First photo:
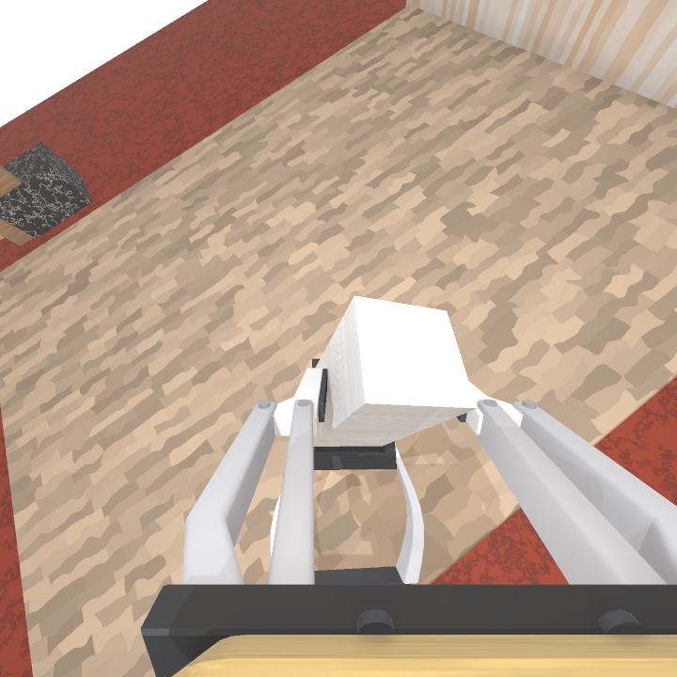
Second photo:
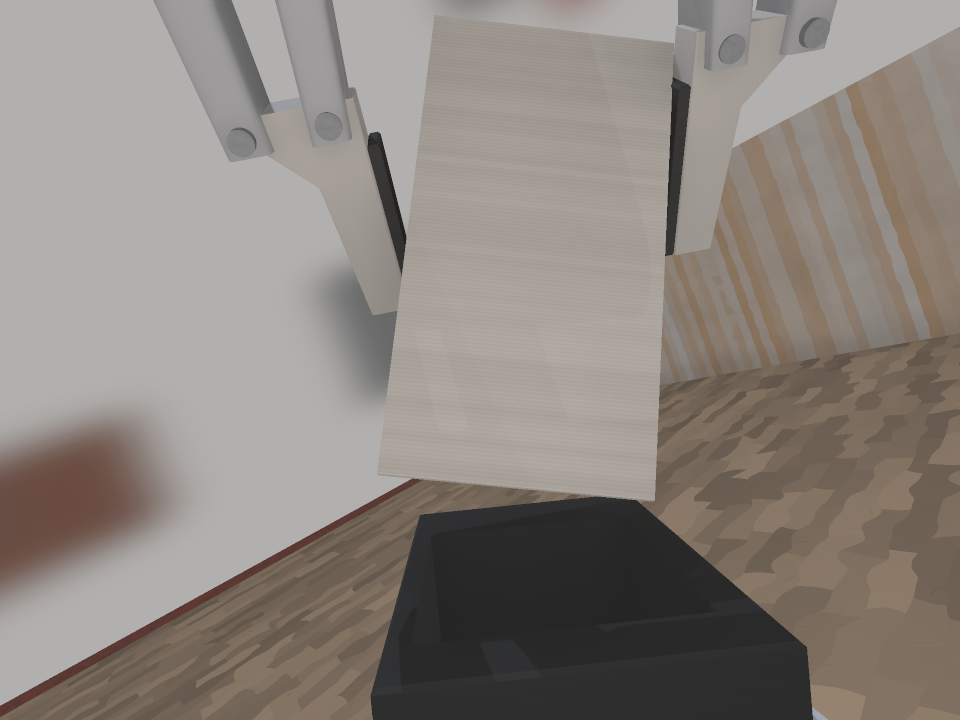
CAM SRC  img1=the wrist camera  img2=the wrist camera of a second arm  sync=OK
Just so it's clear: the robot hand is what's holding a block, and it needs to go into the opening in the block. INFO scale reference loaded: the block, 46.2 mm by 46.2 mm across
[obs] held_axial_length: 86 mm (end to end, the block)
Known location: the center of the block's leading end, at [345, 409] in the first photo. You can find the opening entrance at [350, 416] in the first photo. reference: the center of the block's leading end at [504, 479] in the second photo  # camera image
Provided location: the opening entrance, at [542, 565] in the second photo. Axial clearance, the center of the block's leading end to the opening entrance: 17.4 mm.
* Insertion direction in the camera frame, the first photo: [-0.10, 0.36, 0.93]
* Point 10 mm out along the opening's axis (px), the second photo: [537, 516]
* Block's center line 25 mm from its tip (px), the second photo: [514, 361]
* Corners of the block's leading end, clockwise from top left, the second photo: [376, 475], [405, 464], [587, 481], [654, 502]
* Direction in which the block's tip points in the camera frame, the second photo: [-0.10, 0.98, -0.16]
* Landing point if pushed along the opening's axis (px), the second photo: [512, 561]
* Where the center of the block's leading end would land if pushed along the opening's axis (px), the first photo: [342, 412]
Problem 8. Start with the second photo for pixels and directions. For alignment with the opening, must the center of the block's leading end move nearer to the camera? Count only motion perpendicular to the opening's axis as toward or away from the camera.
Yes
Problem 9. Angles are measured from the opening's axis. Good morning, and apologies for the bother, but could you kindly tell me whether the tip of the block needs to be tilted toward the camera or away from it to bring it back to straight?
Away
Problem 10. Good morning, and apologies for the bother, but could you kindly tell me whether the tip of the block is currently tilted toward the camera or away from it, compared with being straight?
Toward
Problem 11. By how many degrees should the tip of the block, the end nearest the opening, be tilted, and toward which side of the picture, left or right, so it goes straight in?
10° to the right
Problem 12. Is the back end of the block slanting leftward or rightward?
It slants rightward.
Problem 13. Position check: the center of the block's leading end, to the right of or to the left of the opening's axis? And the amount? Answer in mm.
6.1 mm left
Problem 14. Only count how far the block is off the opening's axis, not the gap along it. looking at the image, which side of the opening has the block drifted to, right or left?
left
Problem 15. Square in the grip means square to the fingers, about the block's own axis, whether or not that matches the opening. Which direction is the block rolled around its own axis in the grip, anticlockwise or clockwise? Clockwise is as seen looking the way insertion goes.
Anticlockwise
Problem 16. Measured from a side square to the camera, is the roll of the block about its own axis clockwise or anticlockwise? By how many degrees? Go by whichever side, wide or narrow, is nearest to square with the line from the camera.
5 deg anticlockwise
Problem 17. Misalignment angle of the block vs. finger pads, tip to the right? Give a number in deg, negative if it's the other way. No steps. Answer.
-17
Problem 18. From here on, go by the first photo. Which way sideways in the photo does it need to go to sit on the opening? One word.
right
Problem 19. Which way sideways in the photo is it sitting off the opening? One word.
left
